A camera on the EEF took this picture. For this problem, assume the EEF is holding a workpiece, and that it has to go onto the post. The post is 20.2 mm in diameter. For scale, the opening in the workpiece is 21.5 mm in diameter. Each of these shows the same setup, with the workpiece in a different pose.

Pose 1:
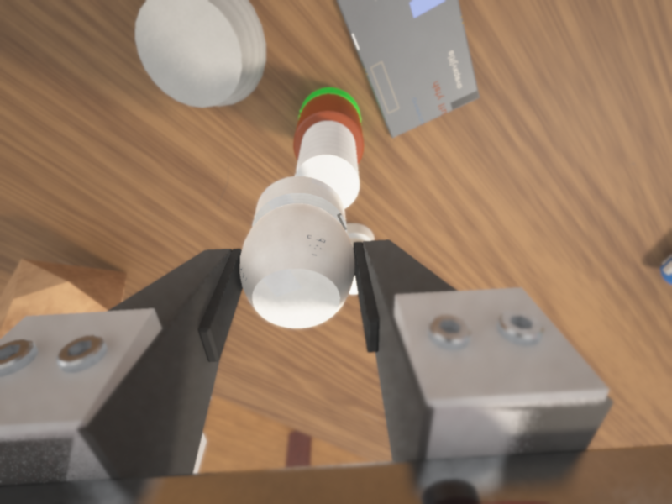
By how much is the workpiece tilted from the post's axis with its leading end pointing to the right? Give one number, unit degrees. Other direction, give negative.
-3

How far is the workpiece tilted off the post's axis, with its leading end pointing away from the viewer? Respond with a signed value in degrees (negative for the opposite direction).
0
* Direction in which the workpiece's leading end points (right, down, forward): [-0.04, -0.64, 0.77]

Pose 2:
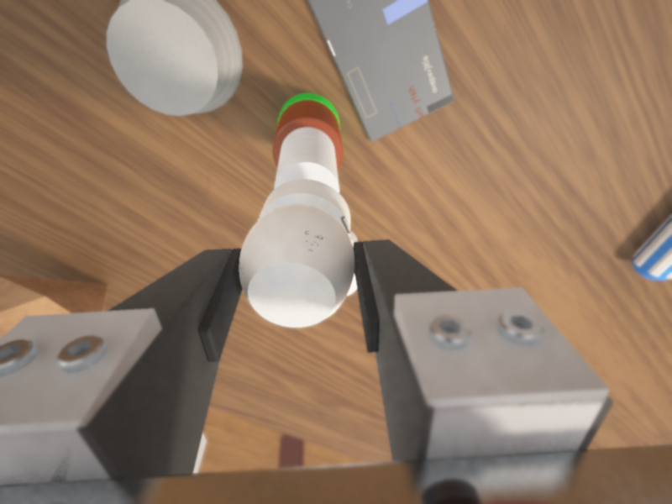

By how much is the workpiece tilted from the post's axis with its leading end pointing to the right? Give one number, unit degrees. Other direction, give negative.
5

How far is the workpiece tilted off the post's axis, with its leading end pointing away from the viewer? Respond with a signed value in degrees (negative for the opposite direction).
4
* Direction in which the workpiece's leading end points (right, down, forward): [0.04, -0.58, 0.81]

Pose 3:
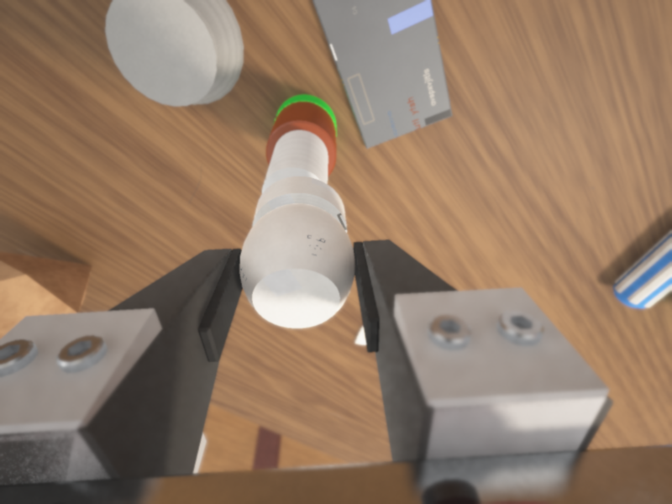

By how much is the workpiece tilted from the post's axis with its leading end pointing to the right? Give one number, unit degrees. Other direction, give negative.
-2

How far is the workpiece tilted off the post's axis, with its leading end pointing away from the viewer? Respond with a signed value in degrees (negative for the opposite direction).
1
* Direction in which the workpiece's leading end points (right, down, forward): [-0.04, -0.64, 0.77]

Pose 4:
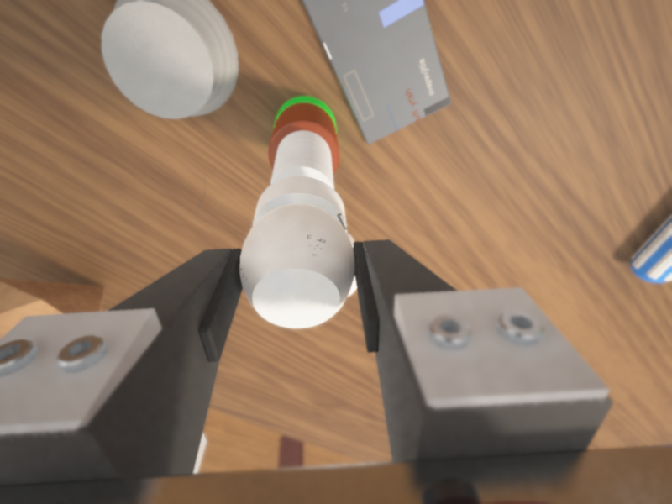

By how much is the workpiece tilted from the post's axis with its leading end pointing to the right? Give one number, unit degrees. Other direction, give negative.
0

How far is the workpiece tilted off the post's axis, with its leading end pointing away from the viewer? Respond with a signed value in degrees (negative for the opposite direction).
0
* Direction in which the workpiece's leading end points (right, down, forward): [-0.04, -0.64, 0.77]

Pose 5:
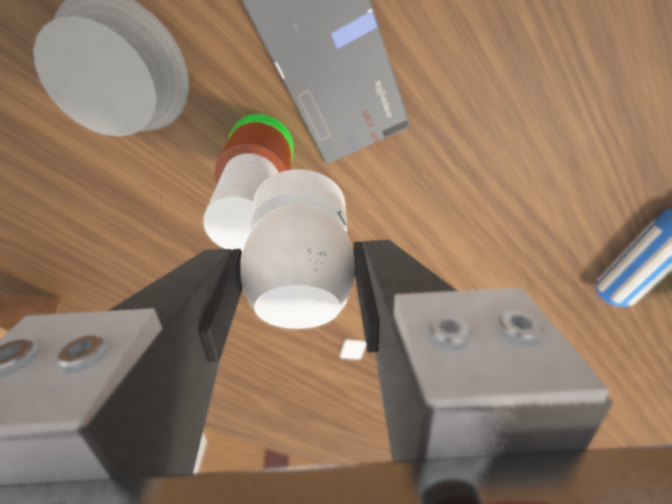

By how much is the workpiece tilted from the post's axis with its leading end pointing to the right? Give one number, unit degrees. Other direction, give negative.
-3

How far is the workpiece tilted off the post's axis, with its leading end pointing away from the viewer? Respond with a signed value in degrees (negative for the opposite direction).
-10
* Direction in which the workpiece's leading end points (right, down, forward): [-0.05, -0.77, 0.63]

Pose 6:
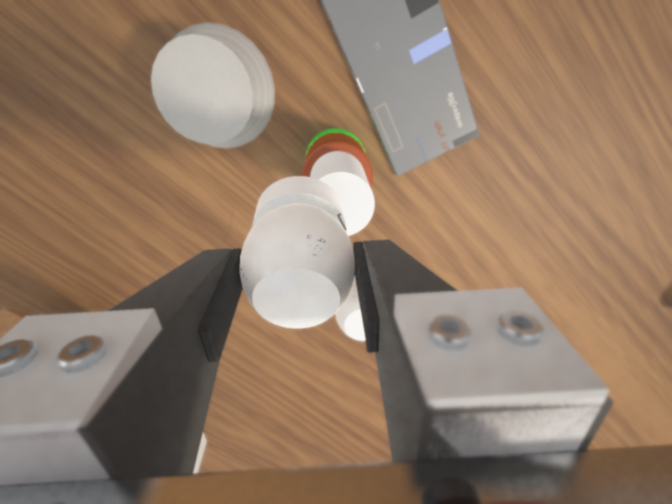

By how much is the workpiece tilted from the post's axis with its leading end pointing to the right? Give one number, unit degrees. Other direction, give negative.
-2

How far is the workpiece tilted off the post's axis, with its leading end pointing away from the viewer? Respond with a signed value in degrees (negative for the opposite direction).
-12
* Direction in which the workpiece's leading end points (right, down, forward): [-0.04, -0.64, 0.77]

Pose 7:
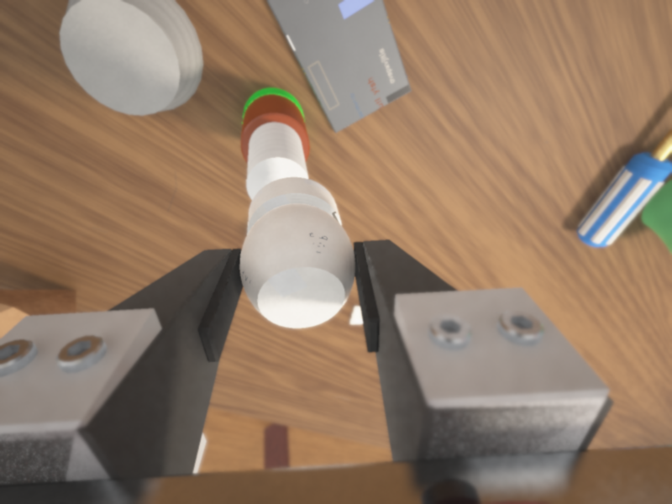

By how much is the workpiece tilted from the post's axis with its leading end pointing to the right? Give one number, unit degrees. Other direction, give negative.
1

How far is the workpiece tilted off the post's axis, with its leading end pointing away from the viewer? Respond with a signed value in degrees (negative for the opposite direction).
3
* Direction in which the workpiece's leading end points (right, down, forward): [-0.14, -0.62, 0.77]

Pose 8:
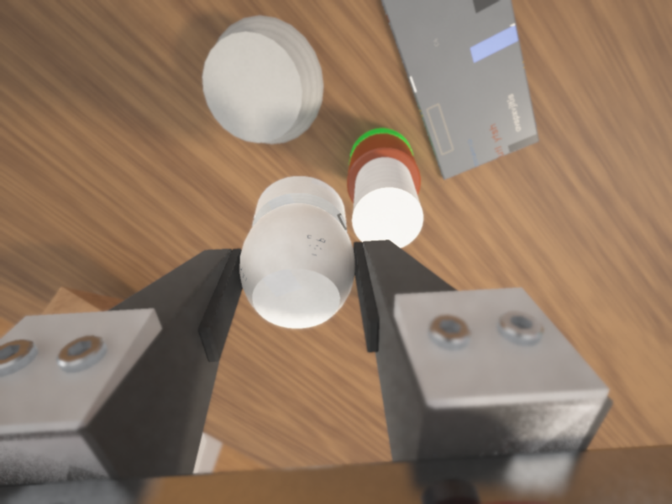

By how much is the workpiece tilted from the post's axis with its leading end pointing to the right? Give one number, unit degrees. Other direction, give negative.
-8

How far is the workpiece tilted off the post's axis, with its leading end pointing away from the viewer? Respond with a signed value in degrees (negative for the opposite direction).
-7
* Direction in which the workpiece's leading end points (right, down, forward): [-0.04, -0.64, 0.77]
